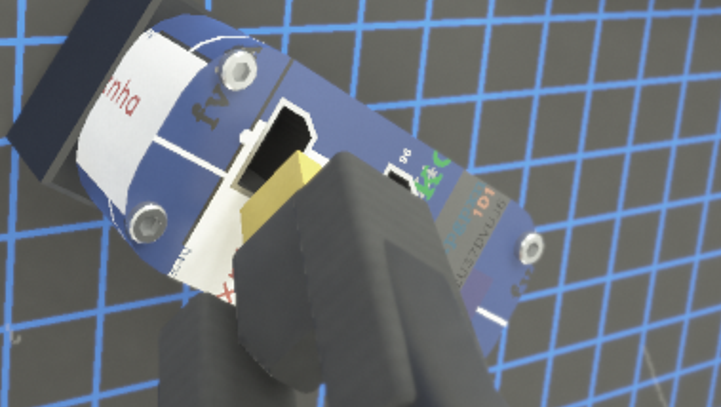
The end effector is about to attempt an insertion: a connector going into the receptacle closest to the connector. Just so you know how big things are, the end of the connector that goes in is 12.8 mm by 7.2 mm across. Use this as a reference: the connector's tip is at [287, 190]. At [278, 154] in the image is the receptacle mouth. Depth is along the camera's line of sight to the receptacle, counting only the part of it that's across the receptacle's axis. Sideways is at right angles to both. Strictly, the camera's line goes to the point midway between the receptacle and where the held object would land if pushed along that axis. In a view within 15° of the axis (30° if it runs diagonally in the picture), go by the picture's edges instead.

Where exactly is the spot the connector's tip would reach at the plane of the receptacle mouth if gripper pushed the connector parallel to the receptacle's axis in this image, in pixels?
[272, 179]
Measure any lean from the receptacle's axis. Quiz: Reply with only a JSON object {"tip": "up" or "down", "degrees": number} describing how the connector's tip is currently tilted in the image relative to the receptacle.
{"tip": "up", "degrees": 26}
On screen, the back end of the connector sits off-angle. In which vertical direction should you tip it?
Up
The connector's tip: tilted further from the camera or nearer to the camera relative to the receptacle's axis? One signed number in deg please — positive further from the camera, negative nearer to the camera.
10
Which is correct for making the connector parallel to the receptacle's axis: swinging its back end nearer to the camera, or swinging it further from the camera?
further
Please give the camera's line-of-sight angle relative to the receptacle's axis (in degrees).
38
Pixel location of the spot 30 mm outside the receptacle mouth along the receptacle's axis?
[408, 245]
